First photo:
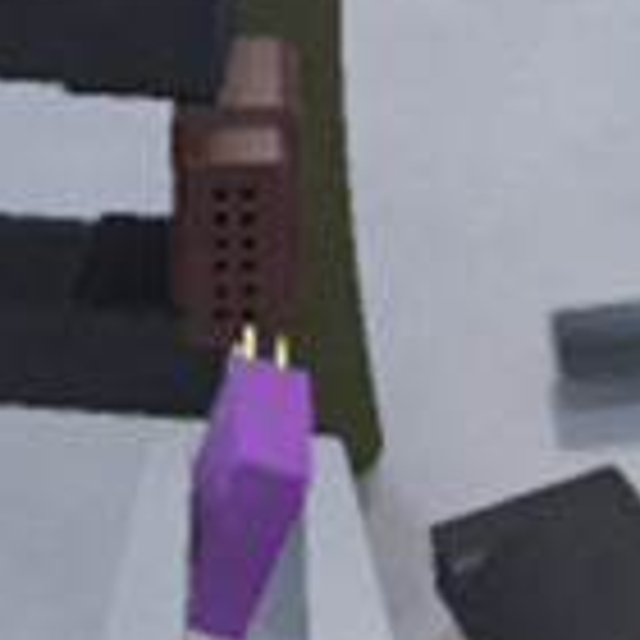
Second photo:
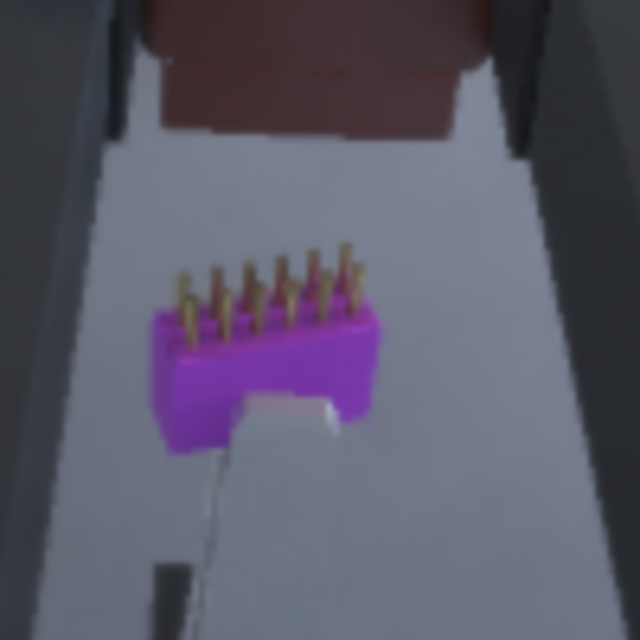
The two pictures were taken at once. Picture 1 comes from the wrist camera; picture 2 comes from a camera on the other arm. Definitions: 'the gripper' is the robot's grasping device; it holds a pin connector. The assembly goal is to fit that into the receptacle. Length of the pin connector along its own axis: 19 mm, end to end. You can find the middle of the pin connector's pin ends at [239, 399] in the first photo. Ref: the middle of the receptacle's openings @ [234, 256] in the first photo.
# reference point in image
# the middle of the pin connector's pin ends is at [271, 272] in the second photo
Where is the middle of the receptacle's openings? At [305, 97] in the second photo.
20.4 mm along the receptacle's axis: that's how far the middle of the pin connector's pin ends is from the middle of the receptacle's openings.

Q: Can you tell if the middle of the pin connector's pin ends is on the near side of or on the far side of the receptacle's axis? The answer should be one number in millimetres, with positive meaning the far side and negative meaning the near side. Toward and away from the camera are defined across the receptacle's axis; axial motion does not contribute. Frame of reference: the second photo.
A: 0.5
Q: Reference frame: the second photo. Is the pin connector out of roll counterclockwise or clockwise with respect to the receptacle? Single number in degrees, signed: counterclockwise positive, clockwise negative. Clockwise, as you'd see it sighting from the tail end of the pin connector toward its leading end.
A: -19
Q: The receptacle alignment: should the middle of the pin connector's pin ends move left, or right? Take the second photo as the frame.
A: right
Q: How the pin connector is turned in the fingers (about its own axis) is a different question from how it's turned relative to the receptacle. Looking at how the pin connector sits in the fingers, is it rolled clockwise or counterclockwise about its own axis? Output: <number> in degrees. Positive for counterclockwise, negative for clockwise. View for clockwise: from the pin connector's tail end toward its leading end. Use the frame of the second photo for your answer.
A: -19
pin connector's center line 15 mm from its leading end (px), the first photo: [238, 517]
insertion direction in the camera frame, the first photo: [0.00, -0.34, 0.94]
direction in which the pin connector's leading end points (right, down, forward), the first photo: [0.00, -0.34, 0.94]
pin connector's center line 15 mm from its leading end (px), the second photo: [261, 384]
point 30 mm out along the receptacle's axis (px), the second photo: [279, 352]
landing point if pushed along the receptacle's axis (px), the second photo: [288, 91]
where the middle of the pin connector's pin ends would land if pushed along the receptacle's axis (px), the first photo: [240, 267]
